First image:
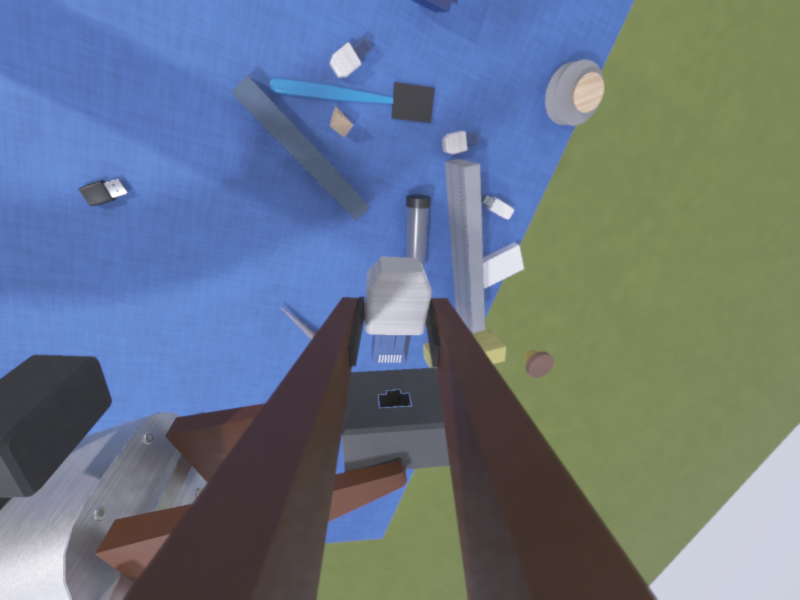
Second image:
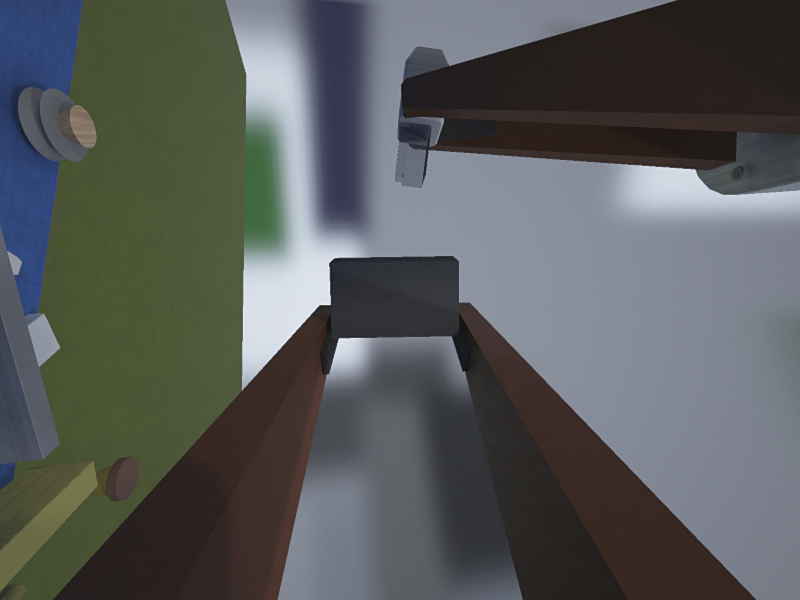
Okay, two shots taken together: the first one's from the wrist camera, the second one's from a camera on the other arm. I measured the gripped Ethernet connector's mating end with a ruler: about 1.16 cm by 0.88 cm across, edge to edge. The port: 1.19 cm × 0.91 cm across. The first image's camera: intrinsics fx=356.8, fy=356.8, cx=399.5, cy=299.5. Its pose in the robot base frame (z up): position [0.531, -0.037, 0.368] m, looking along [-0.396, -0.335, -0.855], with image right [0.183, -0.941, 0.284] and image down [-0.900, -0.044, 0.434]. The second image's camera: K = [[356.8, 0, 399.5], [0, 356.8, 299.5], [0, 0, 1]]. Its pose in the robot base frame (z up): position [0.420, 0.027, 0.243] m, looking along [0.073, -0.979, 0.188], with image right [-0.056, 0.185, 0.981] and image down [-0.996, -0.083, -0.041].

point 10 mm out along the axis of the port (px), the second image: (402, 226)

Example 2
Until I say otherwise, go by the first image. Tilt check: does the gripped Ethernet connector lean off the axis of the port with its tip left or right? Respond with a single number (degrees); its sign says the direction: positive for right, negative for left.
-5.7

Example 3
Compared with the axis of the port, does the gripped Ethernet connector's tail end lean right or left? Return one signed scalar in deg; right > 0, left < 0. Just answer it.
5.7
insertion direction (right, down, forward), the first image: [-0.02, 0.89, 0.45]

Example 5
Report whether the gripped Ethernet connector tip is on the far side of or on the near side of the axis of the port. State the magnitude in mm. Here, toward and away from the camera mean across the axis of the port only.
near side, 3.5 mm
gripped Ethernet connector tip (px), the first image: (388, 356)
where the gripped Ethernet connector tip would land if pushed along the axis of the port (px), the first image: (388, 406)
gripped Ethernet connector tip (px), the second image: (412, 181)

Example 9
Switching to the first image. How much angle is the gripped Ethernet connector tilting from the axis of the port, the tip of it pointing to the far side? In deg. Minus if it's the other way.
7.4

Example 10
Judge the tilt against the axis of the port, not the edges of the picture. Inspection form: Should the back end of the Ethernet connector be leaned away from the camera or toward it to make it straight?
The back end should be leaned 7.4° away from the camera.
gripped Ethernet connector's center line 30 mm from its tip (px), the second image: (424, 83)
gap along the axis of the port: 23.2 mm
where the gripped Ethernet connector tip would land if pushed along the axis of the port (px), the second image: (413, 257)
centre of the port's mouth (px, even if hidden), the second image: (403, 258)
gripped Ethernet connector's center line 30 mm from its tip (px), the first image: (398, 283)
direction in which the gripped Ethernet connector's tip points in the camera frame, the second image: [-0.12, 0.99, 0.01]
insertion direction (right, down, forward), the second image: [0.02, 1.00, 0.10]
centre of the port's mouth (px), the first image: (394, 400)

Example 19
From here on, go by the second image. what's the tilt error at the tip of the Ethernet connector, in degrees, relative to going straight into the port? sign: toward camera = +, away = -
+5.3°
